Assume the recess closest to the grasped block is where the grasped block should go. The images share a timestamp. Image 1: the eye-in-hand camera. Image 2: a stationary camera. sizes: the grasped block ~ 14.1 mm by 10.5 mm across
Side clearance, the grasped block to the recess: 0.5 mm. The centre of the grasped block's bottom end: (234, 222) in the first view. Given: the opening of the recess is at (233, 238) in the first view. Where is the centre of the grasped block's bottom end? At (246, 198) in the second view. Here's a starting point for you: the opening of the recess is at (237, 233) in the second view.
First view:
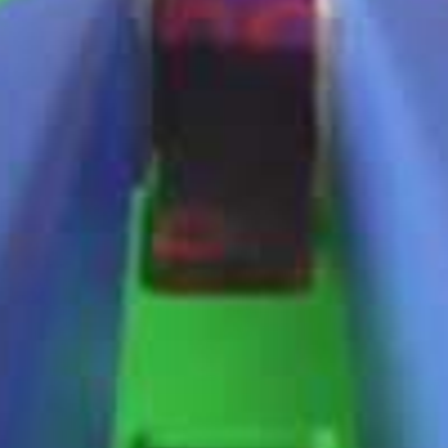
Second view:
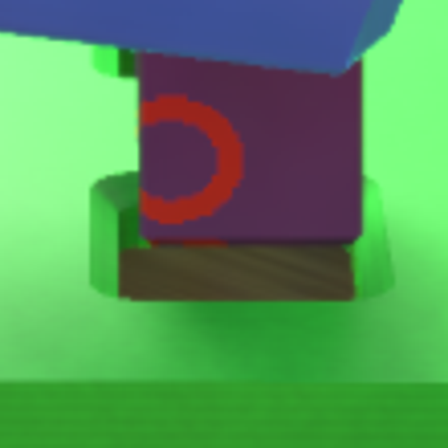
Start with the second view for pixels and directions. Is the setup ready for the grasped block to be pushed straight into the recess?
Yes. It's lined up and straight, so guide it straight in.
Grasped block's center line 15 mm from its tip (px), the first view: (234, 111)
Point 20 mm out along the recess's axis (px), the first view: (233, 89)
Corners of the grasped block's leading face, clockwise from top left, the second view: (149, 154), (337, 153), (350, 245), (152, 246)
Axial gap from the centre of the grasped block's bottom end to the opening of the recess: 1.9 mm
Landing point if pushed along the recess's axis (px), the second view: (246, 234)
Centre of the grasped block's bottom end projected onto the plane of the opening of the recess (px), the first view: (234, 234)
